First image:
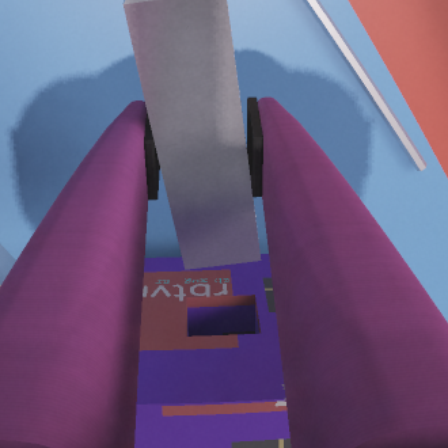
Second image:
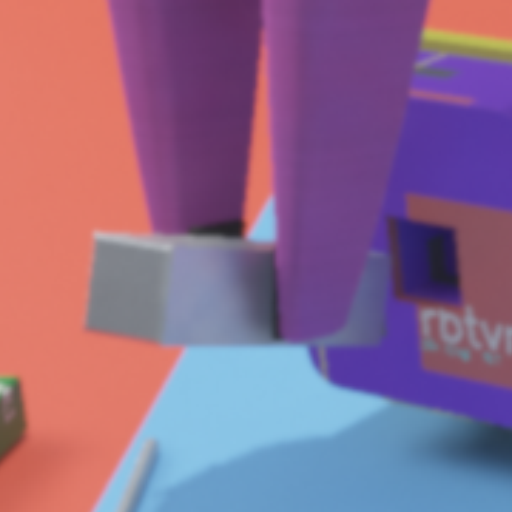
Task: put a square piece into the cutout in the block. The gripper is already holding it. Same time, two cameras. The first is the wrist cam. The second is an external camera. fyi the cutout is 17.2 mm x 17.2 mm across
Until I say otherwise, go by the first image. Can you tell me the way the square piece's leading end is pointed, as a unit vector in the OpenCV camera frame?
[0.12, 0.79, 0.61]
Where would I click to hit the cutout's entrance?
[222, 314]
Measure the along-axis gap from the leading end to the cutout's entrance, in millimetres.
21 mm
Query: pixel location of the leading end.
[221, 239]
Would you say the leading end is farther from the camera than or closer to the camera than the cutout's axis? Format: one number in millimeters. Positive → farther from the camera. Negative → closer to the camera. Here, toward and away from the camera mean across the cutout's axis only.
-1
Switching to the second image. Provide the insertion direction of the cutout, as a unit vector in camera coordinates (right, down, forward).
[0.61, -0.37, 0.70]
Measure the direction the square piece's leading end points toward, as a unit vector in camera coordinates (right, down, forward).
[0.50, -0.05, 0.86]
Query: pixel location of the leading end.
[350, 294]
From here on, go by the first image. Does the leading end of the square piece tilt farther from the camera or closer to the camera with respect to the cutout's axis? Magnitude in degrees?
farther, 21°
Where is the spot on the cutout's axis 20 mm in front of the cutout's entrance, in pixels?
[220, 242]
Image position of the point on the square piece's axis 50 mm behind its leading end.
[188, 58]
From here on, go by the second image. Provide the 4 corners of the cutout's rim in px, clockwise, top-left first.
[385, 214], [456, 227], [463, 313], [393, 299]
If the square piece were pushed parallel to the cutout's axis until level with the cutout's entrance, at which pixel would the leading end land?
[423, 258]
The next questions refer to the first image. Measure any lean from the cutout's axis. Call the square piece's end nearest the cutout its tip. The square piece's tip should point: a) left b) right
a
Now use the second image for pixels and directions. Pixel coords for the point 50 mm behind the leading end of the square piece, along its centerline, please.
[191, 290]
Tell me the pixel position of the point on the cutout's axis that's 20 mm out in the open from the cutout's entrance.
[356, 297]
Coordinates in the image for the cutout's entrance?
[424, 264]
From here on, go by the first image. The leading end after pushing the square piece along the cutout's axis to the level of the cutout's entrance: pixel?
[223, 317]
